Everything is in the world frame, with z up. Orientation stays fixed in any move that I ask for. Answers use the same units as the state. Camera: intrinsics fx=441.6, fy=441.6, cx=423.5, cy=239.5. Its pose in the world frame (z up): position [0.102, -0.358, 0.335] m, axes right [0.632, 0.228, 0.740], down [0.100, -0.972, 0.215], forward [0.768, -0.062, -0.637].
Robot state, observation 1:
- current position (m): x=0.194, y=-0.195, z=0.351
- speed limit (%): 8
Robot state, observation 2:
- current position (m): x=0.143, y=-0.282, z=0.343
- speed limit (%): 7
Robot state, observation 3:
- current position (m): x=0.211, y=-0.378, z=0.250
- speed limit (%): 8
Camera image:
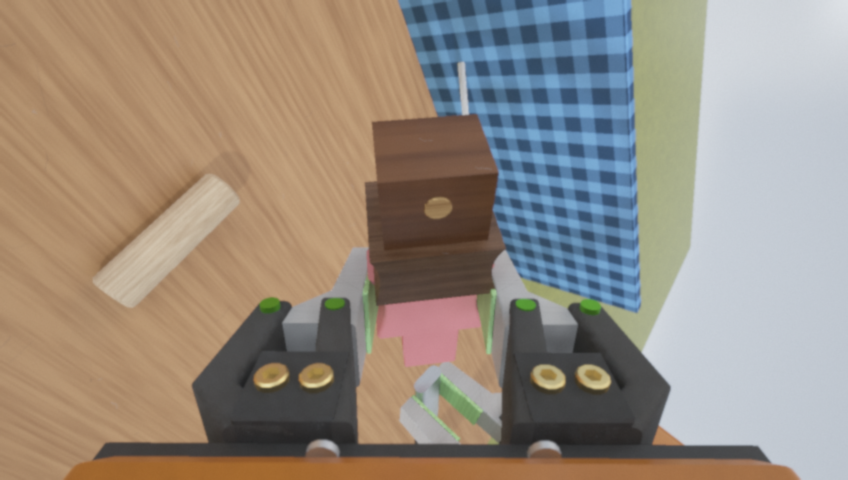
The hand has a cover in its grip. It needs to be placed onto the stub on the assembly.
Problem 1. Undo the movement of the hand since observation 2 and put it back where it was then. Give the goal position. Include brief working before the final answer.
Now at x=0.211, y=-0.378, z=0.250
Move by x=-0.068, y=0.096, z=0.093
x: 0.211 - 0.068 = 0.143
y: -0.378 + 0.096 = -0.282
z: 0.250 + 0.093 = 0.343
=> x=0.143, y=-0.282, z=0.343

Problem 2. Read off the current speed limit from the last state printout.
8%
